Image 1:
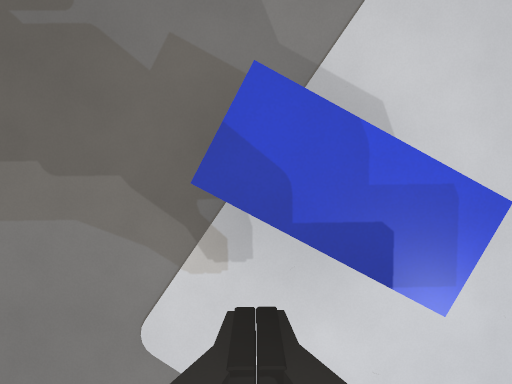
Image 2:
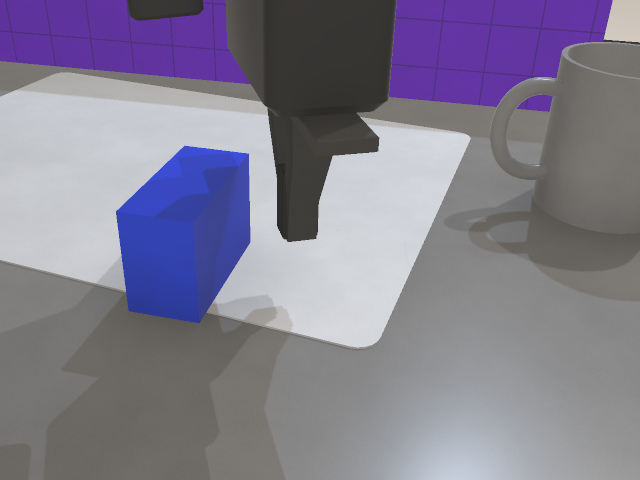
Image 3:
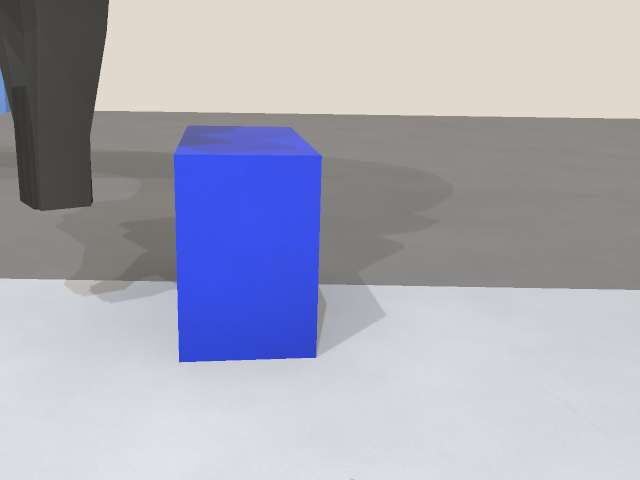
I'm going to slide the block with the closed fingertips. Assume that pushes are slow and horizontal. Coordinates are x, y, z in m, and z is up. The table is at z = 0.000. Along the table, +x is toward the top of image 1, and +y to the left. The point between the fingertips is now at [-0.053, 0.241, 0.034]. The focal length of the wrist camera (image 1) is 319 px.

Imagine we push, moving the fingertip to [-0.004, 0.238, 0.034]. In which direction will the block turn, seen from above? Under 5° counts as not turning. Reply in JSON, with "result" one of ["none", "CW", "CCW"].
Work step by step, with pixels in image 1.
The push goes from [256, 330] to [265, 183].
In image 1, it goes mostly up.
The center of mass is at [328, 186]. Projected to the push's height, it's at [334, 188].
The push's line passes left of the center of mass.
Pushing up, left of the center of mass, turns it clockwise.
Answer: {"result": "CW"}

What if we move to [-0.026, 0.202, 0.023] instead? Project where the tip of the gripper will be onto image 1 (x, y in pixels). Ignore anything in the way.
[362, 243]

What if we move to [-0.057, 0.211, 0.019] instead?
[333, 321]

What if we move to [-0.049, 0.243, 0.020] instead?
[249, 302]

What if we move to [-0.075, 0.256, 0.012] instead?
[216, 356]

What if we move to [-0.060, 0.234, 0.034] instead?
[275, 352]
